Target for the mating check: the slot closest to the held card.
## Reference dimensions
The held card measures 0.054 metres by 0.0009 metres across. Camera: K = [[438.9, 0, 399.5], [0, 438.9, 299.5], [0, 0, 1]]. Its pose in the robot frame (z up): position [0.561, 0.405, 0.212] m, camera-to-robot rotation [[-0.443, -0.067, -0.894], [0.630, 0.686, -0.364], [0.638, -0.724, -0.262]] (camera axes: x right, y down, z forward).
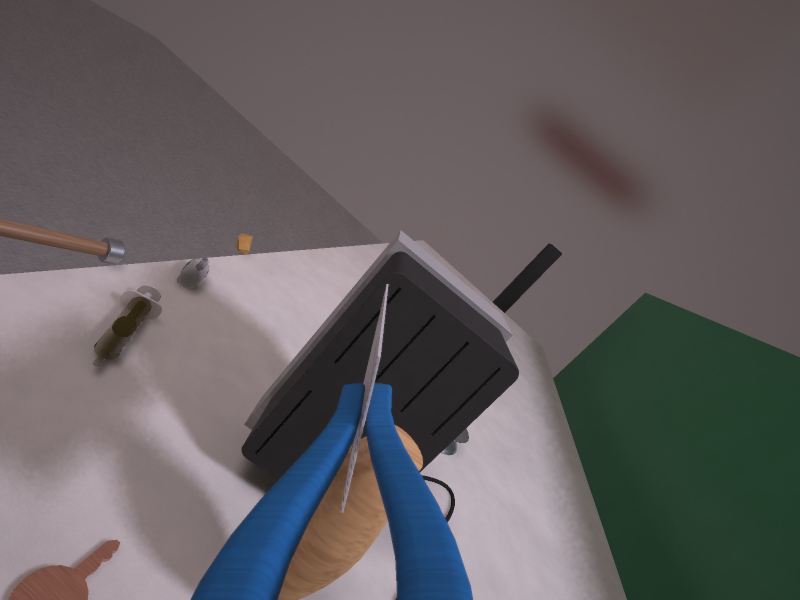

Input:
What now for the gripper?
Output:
Tilt the held card's tail end 3 degrees away from the camera, pivoting on its tip. Roll it 26 degrees clockwise, as seen from its tail end. Move the held card 5.5 mm left and 1.5 mm away from the camera. Then push it straight in.

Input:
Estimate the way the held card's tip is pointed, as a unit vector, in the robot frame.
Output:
[-0.84, -0.54, -0.06]

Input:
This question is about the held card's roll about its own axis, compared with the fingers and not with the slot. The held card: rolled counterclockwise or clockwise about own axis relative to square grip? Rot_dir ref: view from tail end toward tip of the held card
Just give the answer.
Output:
Clockwise

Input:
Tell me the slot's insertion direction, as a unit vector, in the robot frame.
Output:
[-0.85, -0.53, 0.00]

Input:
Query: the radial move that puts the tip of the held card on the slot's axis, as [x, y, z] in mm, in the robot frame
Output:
[2.3, -3.7, -3.7]

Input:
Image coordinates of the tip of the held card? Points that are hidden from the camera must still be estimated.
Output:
(375, 336)

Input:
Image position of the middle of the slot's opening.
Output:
(366, 327)

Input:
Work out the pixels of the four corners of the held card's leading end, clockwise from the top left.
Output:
(386, 286), (387, 286), (365, 383), (363, 383)

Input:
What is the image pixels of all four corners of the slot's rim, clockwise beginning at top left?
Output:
(398, 288), (400, 290), (336, 363), (334, 361)

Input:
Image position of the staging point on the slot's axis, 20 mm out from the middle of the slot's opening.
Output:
(361, 342)

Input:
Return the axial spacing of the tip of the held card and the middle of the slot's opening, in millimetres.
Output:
12.7

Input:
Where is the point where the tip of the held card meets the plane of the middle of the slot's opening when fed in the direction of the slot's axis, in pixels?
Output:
(377, 327)
